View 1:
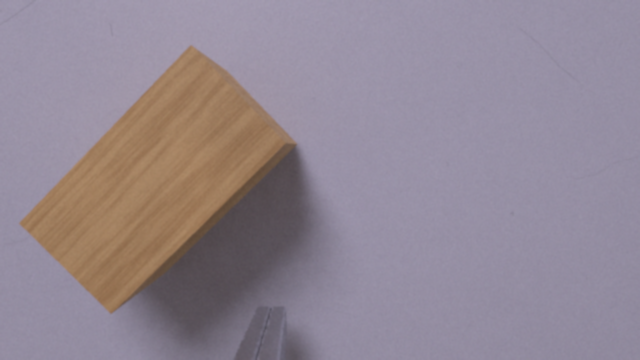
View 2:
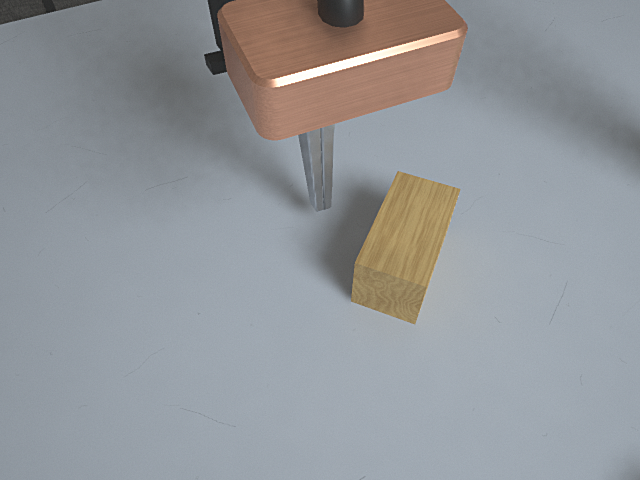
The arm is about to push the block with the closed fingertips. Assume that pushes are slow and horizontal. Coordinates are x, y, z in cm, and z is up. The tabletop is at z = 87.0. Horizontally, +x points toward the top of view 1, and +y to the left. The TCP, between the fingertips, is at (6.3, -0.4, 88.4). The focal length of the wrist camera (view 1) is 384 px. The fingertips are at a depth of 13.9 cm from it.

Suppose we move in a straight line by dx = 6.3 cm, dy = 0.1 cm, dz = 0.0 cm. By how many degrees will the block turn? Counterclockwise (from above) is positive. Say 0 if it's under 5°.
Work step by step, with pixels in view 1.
The push goes from (272, 317) to (269, 141).
In view 1, it goes mostly up.
The center of mass is at (176, 178). Projected to the push's height, it's at (181, 177).
The push's line passes right of the center of mass.
Pushing up, right of the center of mass, turns it counterclockwise.
Answer: 16

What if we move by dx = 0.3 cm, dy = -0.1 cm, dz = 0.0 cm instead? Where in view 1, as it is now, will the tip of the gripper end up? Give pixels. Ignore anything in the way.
(276, 310)
